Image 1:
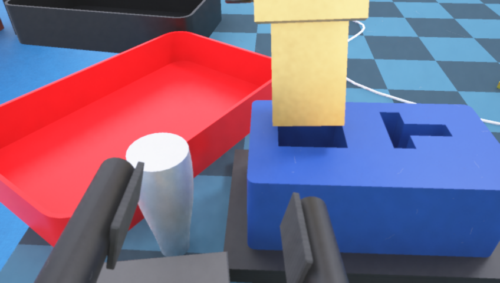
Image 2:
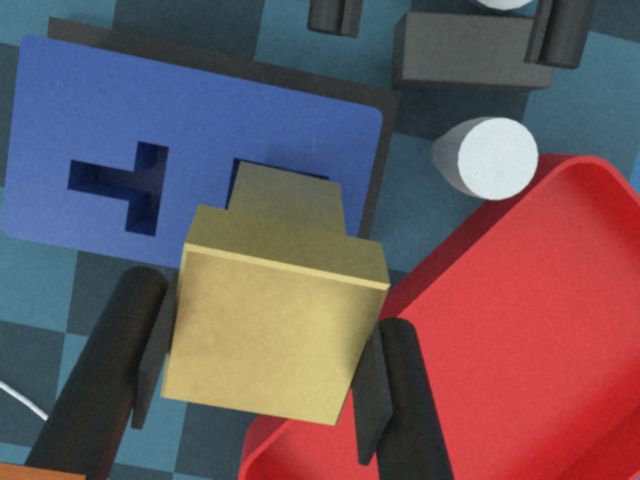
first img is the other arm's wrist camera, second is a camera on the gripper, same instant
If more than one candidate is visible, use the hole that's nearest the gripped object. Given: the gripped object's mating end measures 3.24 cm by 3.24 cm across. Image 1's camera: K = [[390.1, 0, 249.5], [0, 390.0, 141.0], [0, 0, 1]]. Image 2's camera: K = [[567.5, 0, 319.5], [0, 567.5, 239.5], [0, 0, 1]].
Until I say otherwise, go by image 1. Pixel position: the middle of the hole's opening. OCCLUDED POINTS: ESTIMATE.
[310, 127]

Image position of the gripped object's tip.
[306, 116]

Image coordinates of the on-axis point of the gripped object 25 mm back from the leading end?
[306, 65]

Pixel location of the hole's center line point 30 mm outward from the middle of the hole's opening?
[316, 73]

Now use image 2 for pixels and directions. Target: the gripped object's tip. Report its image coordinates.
[280, 216]

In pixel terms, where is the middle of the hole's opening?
[272, 214]

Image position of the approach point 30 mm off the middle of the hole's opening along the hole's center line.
[268, 228]

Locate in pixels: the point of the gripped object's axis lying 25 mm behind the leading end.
[276, 255]

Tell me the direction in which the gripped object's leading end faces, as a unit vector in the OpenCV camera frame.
[-0.02, -0.50, 0.87]

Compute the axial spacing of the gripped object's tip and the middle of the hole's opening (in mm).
7

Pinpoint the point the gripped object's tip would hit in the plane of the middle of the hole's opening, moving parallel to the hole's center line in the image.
[280, 213]

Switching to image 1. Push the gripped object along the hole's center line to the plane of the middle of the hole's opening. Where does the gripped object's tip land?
[305, 127]

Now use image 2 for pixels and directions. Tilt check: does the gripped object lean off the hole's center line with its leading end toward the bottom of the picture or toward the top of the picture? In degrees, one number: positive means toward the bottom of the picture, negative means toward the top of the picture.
-19

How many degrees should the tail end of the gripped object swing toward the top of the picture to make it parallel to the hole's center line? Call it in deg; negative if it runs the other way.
+19

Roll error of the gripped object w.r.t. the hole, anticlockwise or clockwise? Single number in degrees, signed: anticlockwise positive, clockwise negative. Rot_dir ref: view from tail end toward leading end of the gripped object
-2

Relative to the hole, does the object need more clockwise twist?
No.

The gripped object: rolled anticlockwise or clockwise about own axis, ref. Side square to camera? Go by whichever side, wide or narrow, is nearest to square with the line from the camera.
clockwise

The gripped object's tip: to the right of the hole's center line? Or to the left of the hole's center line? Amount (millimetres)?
3 mm right

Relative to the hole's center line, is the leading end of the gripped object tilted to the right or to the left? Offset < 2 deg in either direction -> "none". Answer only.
none

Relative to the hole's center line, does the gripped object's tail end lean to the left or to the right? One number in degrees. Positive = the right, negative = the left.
-1

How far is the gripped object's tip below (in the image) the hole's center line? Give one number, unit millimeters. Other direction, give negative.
0

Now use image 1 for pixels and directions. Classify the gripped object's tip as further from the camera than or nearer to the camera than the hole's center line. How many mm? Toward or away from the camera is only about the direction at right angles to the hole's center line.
1 mm nearer

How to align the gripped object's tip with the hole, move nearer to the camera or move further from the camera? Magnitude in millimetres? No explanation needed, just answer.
1 mm further
